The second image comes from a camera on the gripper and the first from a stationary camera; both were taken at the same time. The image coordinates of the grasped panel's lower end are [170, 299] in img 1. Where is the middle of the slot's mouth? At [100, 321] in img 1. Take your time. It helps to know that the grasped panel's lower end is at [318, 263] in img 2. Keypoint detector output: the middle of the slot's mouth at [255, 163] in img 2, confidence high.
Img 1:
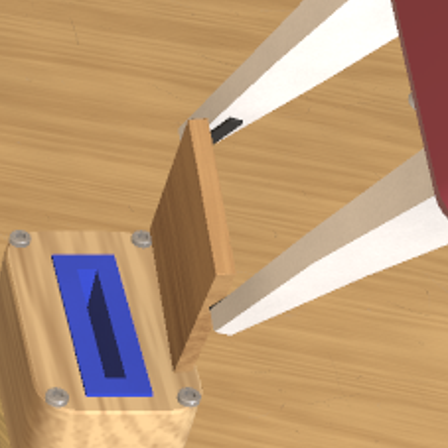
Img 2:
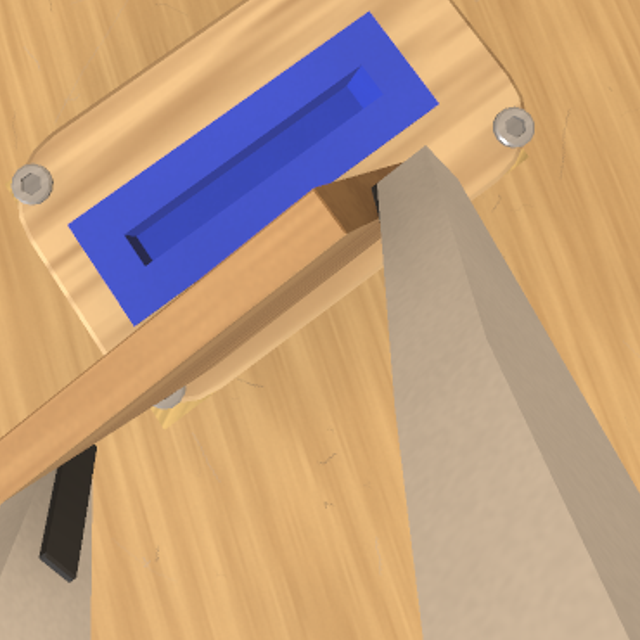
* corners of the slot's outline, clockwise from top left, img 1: [77, 268], [96, 268], [126, 378], [105, 378]
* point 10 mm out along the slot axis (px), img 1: [107, 296]
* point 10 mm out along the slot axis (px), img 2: [257, 158]
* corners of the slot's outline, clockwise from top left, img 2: [123, 234], [361, 64], [383, 94], [145, 266]
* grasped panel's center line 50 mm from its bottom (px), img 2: [192, 330]
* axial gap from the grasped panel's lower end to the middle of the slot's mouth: 10 mm
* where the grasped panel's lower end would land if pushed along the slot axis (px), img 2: [313, 262]
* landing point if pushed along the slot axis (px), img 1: [162, 325]
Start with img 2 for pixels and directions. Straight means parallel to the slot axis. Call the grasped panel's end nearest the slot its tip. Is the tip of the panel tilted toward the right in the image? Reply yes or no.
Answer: yes
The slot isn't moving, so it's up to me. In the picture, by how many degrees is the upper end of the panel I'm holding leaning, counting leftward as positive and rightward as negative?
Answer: 20°
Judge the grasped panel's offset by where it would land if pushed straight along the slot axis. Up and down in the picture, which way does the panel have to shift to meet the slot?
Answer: Up
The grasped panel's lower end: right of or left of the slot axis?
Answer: right
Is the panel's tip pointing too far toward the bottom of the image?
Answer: No
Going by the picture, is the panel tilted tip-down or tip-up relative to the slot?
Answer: tip-up
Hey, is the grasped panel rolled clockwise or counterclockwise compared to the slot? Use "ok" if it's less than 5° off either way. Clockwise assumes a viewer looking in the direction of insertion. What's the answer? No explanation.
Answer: ok
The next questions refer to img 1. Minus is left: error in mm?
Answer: 18 mm
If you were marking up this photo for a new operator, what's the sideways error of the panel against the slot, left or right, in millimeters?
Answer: Right, 18 mm
